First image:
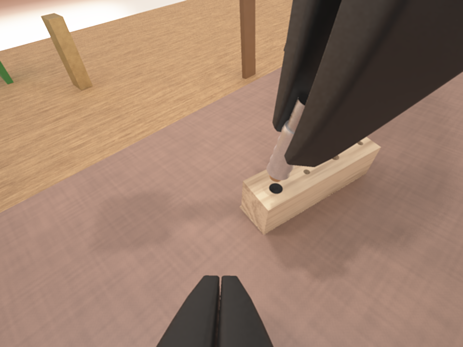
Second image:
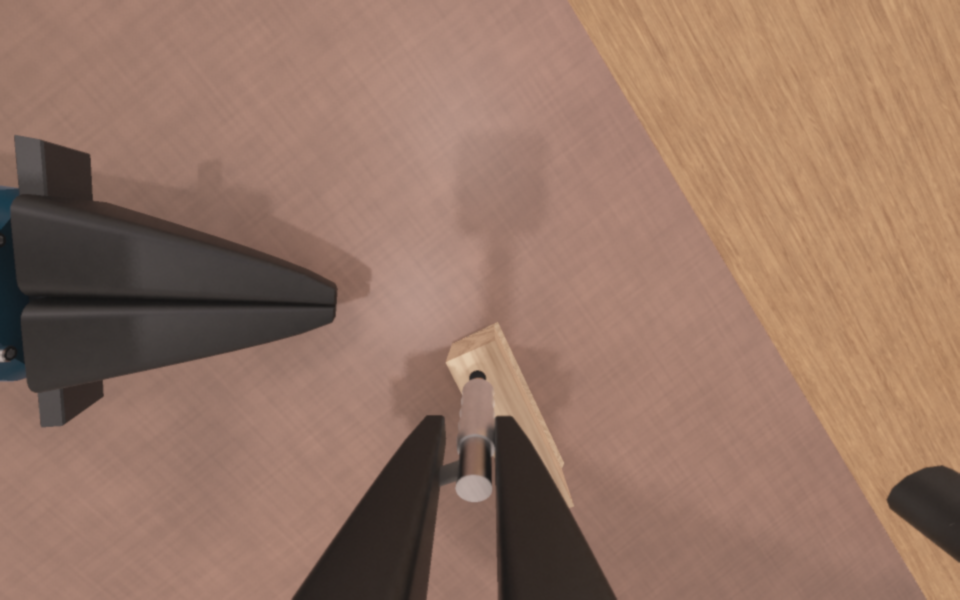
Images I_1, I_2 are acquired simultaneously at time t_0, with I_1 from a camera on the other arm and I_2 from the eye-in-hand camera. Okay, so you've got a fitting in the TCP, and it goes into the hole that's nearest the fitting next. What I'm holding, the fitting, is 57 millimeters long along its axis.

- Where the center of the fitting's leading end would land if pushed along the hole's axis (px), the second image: (479, 375)
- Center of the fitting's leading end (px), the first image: (275, 177)
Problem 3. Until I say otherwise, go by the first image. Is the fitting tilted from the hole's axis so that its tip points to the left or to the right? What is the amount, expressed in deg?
9° left
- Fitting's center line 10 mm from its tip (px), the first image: (280, 166)
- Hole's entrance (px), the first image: (275, 188)
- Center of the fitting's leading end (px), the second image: (478, 384)
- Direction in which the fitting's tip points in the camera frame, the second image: [0.02, -0.34, 0.94]
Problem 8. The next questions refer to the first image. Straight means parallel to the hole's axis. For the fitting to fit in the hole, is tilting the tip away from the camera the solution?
Yes
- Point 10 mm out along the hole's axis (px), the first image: (277, 178)
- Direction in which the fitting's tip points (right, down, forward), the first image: [-0.17, 0.66, 0.74]
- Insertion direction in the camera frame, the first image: [0.00, 0.65, 0.76]
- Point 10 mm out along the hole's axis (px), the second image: (477, 386)
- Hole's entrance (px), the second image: (477, 378)
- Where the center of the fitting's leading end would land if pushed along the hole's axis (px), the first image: (273, 187)
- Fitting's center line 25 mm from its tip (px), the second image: (477, 419)
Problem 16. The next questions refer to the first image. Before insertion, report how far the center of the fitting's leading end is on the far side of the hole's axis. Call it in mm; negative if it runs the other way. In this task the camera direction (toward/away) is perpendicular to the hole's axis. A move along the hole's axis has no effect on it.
0
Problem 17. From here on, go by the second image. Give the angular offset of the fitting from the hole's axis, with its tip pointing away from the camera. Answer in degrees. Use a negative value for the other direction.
-10
